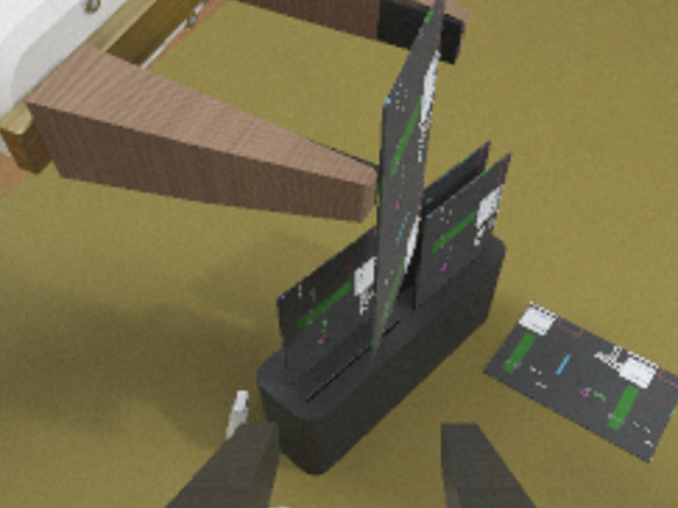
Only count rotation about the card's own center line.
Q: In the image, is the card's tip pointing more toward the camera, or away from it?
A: Away
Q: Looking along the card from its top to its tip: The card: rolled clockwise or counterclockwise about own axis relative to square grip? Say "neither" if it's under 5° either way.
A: Counterclockwise
